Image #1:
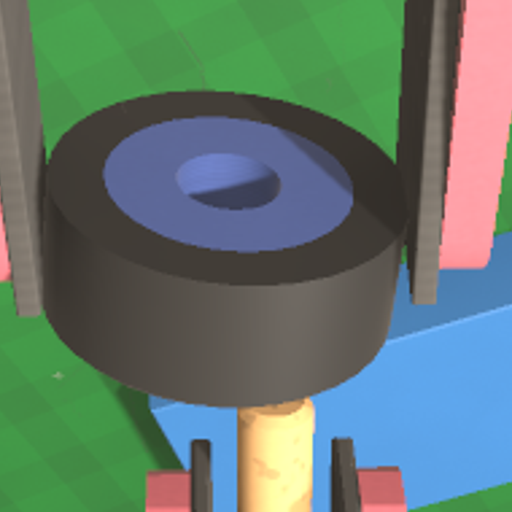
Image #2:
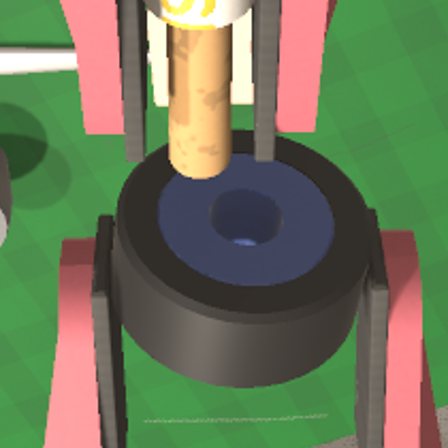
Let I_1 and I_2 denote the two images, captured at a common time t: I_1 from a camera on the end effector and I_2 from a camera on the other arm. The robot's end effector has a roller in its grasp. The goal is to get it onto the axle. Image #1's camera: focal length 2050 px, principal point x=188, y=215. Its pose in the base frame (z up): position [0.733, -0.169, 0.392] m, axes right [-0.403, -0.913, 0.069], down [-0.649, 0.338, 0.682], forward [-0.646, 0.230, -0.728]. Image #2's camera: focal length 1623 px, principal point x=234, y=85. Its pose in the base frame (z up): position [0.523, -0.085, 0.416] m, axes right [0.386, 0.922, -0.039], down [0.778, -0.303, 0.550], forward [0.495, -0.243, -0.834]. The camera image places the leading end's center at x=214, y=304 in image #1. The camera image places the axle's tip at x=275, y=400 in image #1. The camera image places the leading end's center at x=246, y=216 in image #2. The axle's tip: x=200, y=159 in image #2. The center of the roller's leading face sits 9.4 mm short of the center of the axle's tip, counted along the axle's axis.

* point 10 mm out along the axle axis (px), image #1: x=276, y=297
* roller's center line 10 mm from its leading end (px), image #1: x=226, y=200
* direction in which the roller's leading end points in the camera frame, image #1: [-0.09, 0.84, 0.54]
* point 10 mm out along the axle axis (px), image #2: x=200, y=220
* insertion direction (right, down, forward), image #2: [0.01, -0.69, -0.73]
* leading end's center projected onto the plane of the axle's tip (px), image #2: x=247, y=159
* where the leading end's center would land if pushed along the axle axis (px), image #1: x=215, y=400
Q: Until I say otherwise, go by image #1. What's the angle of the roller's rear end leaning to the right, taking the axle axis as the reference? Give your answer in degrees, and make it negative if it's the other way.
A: 6
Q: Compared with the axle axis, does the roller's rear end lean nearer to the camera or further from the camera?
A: nearer
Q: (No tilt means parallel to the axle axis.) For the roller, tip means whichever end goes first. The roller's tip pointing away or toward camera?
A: away
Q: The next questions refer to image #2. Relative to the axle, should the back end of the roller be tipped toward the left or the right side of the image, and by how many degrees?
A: Toward the right side, 6 degrees
